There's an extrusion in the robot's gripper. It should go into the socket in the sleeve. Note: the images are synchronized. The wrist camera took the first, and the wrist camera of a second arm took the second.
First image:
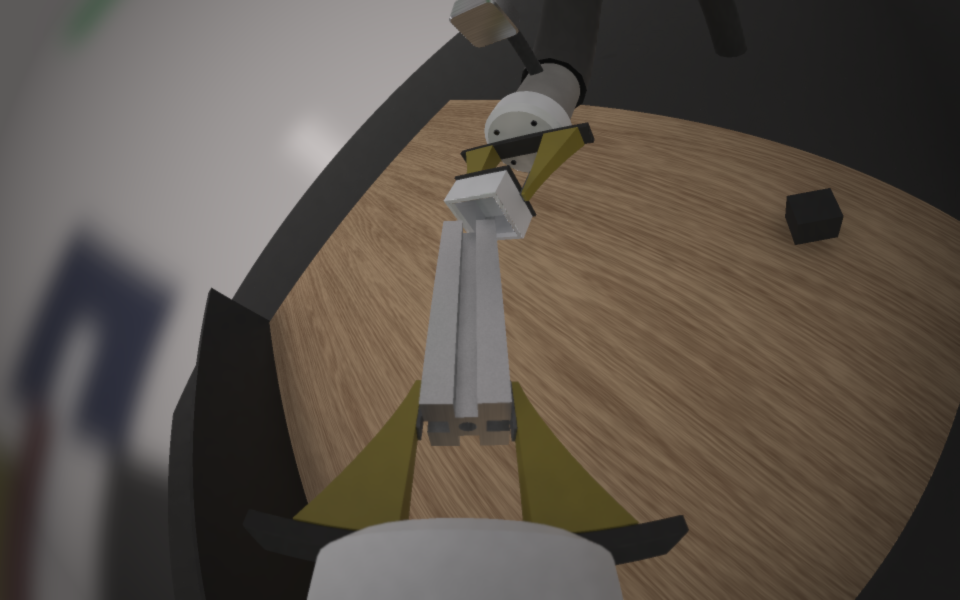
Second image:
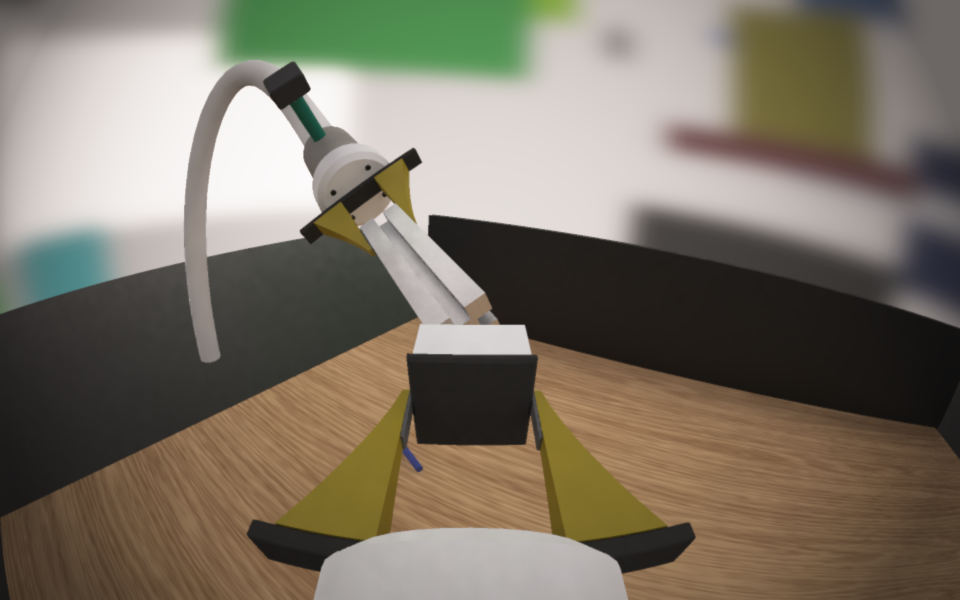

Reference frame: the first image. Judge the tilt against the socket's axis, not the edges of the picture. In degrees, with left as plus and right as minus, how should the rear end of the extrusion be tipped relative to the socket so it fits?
+13°
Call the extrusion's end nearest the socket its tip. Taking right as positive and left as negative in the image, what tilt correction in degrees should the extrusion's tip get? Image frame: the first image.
13°
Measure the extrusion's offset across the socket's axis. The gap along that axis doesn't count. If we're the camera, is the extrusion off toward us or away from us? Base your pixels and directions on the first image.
toward us
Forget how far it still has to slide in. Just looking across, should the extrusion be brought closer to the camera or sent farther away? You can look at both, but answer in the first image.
farther away
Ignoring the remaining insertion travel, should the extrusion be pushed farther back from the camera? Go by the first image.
Yes.
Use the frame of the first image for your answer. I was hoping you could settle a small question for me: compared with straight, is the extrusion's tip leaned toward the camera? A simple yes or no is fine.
No
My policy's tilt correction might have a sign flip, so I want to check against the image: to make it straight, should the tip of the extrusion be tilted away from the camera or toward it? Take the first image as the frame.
The tip should be tilted toward the camera.
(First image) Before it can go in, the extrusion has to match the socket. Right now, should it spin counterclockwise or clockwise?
counterclockwise
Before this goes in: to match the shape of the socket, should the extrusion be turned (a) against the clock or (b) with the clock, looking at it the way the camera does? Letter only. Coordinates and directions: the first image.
a
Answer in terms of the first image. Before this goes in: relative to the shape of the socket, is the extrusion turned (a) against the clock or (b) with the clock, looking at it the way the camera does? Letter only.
b
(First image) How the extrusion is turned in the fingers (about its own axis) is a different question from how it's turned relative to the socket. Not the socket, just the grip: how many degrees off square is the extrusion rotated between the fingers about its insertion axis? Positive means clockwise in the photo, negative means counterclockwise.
-4°
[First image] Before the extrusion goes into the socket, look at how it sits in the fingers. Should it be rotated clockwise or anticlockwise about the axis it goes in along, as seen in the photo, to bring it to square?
It should be rotated clockwise.
